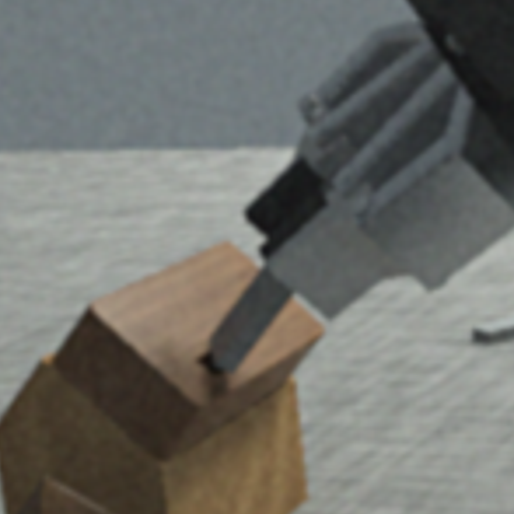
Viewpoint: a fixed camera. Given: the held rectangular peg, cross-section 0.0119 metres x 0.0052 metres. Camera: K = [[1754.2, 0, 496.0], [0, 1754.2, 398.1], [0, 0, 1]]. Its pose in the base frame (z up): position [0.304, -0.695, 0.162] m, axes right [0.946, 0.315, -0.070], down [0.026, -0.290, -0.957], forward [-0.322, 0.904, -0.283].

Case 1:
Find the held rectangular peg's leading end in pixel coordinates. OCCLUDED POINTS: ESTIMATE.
(219, 357)

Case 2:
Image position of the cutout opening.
(217, 360)

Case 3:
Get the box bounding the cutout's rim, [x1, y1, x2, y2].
[197, 346, 236, 375]

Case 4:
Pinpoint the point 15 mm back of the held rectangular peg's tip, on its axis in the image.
(254, 311)

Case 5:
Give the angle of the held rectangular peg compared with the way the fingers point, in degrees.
12

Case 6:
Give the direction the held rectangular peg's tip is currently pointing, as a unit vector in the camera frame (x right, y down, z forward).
[-0.61, 0.74, 0.29]

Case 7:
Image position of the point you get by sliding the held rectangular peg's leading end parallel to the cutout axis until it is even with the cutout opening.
(217, 360)

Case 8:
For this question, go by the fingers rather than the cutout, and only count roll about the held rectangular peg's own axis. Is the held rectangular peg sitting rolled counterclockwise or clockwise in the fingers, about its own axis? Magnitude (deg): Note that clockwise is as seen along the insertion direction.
Can't tell exactly from this view: probably between 25 degrees clockwise and 9 degrees counterclockwise. I'd look again from closer, or from another side.

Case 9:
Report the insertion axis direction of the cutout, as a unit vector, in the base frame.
[-0.68, 0.00, -0.73]

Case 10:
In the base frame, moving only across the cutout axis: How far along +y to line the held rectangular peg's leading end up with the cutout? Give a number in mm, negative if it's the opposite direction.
0.0

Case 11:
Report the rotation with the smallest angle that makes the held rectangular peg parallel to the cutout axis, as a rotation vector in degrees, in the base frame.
[6, 2, -6]

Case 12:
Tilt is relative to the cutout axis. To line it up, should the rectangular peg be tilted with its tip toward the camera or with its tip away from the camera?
Tilt it 9° with its tip away from the camera.

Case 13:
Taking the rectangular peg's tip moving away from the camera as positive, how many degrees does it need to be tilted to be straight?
9°

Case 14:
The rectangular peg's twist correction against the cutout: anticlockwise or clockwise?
The twist correction is clockwise.

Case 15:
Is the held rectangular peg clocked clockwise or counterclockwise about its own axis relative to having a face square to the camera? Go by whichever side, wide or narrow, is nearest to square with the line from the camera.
Counterclockwise

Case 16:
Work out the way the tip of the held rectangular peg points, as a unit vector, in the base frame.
[-0.65, -0.14, -0.75]
